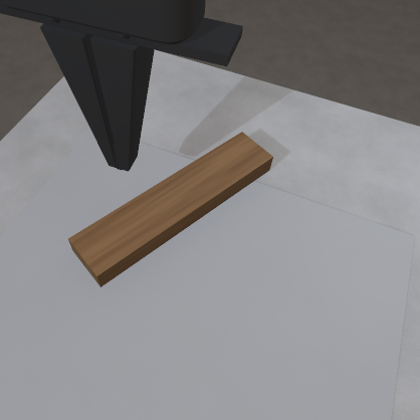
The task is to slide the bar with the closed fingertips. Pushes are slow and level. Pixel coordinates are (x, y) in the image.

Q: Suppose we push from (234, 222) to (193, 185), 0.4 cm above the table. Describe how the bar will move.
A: It slides, and turns counterclockwise by about 25° (seen from above).
